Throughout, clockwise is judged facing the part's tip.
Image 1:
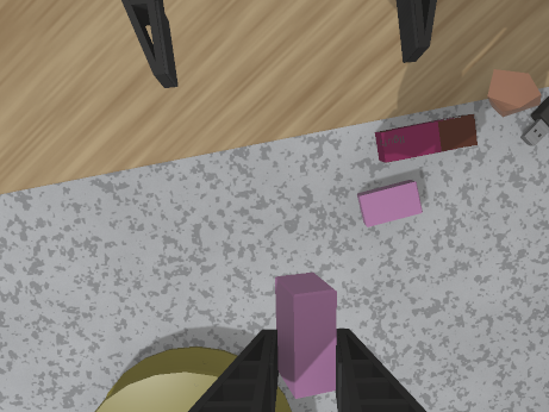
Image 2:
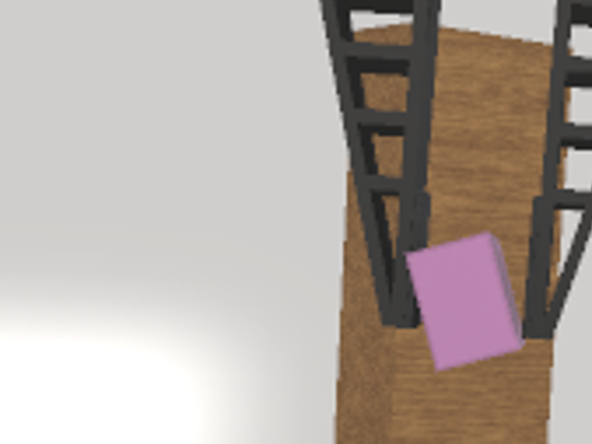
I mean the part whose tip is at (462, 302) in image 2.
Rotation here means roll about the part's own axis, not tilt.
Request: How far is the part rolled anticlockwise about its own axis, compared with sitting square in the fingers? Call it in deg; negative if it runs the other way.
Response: +20
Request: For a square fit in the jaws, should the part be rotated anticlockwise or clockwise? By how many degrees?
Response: 20° clockwise
